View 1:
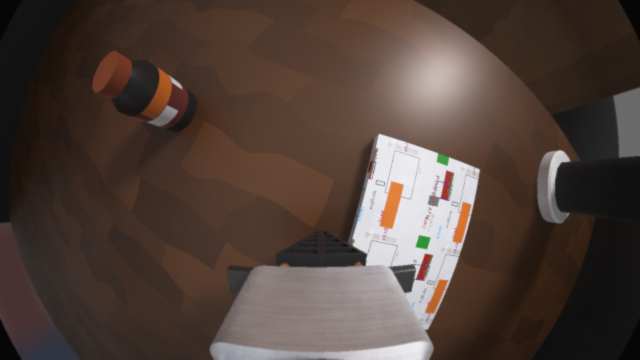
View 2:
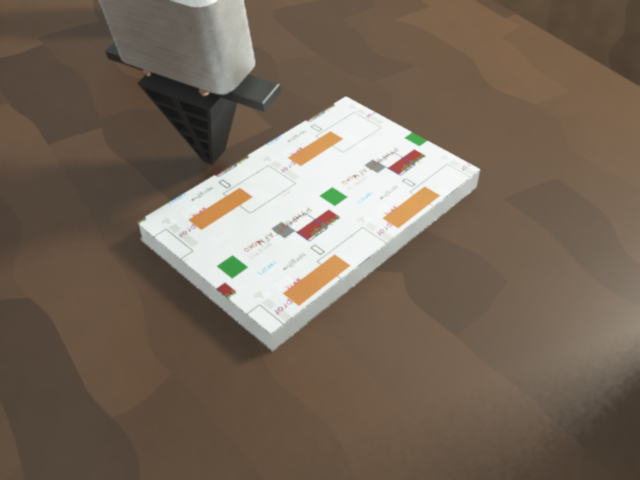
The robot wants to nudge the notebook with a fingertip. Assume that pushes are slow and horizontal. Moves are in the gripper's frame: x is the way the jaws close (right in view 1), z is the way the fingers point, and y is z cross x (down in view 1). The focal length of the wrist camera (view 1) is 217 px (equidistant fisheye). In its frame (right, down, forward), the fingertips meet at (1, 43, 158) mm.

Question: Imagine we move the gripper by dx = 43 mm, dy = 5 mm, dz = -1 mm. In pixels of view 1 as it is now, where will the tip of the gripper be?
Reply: (376, 242)

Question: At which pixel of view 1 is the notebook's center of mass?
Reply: (409, 245)

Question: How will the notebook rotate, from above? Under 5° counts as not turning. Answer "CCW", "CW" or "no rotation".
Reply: no rotation
